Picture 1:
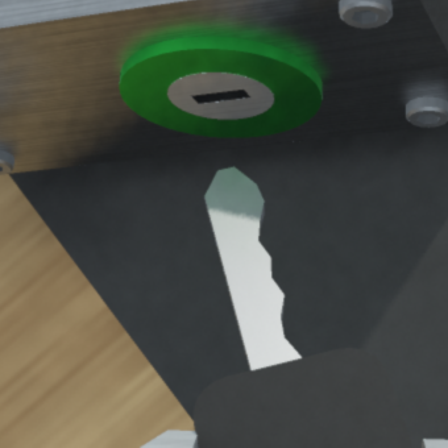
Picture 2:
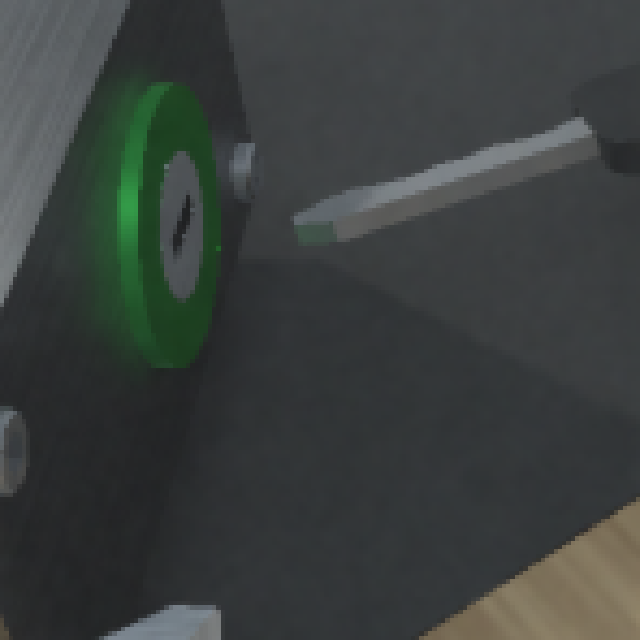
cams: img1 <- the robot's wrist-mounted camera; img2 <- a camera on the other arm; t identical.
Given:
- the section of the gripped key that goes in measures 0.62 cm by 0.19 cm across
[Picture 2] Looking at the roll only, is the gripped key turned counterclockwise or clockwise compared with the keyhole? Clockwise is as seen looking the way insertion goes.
Clockwise

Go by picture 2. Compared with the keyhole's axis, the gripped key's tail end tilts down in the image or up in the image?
Up

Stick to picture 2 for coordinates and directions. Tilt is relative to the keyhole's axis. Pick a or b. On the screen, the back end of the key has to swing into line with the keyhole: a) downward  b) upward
a

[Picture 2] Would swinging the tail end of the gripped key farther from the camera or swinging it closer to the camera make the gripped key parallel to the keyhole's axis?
Closer

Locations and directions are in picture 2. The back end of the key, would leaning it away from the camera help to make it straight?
No

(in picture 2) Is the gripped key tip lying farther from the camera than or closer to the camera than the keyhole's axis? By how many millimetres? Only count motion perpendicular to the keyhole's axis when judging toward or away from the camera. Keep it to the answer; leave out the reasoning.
1.5 mm farther

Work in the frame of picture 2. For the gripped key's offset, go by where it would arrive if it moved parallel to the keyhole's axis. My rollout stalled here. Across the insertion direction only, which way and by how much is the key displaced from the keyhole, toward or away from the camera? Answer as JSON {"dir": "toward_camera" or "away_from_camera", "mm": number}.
{"dir": "away_from_camera", "mm": 1.5}

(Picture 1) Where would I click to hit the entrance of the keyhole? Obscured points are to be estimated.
[220, 96]

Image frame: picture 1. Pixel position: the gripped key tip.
[226, 173]

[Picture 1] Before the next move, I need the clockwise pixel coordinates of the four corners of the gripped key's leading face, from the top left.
[217, 170], [234, 166], [235, 176], [219, 180]

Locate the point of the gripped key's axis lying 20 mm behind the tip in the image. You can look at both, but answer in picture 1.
[269, 324]

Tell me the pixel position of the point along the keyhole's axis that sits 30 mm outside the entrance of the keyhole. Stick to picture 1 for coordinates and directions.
[203, 352]

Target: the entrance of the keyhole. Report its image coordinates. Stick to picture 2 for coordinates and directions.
[182, 225]

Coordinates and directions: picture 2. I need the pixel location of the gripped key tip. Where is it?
[296, 231]

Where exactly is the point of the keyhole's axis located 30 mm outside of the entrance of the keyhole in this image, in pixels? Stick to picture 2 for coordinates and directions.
[549, 223]

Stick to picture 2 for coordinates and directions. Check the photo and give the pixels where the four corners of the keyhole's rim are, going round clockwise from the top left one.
[187, 189], [193, 210], [175, 263], [170, 241]

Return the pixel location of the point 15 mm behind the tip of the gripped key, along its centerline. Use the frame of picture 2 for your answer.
[470, 173]

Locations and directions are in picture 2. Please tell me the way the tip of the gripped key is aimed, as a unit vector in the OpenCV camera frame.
[-0.94, 0.32, -0.14]

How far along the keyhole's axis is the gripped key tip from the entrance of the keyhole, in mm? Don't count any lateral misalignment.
9.1 mm

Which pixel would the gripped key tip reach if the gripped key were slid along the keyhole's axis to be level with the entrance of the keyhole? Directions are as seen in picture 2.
[187, 232]

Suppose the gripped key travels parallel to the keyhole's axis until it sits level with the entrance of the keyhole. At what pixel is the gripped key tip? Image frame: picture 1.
[231, 100]

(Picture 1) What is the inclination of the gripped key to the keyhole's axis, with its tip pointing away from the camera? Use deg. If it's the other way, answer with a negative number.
15

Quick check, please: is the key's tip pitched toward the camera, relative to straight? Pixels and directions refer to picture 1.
No
